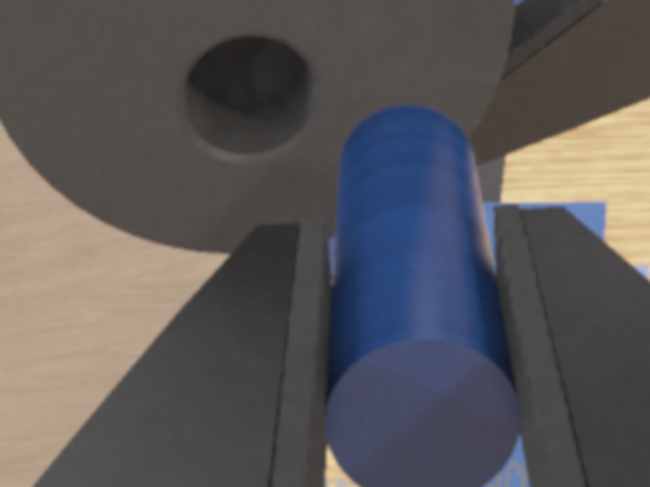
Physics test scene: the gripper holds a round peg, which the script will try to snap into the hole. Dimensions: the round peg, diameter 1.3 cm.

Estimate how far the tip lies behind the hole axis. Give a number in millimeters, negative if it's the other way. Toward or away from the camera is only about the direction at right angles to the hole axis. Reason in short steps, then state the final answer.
Tip at x=407, y=167, hole at x=250, y=99
Gap along the axis ≈ 12.0 mm
Pushed straight in, it lands at x=386, y=109
Its miss has a component of 45.1 px away from the viewer
Scale that way ≈ 8.53 px/mm
Offset = 45.1 / 8.53 = 5.3 mm
=> +5.3
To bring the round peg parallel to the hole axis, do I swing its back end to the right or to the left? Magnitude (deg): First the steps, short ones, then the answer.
Tip at x=407, y=167
30 mm back along its center line: x=418, y=354
If it were straight, that would be at x=481, y=373
The difference has a component of 57.1 px to the left
At about 13.71 px/mm, that's 57.1 / 13.71 = 4.2 mm
Its back end leans asin(4.2 / 30) = 8° that way, so its tip points to the right
=> Right, 8 degrees
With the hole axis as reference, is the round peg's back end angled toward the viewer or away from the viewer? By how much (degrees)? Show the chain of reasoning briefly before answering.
Tip at x=407, y=167
30 mm back along its center line: x=418, y=354
If it were straight, that would be at x=481, y=373
The difference has a component of 32.1 px toward the viewer
At about 10.99 px/mm, that's 32.1 / 10.99 = 2.9 mm
Its back end leans asin(2.9 / 30) = 6° that way, so its tip points away from the viewer
=> Toward, 6 degrees
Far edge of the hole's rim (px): x=265, y=155
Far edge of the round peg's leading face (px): x=420, y=226
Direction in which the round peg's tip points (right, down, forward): [-0.02, -0.28, 0.96]
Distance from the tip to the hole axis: 14.4 mm
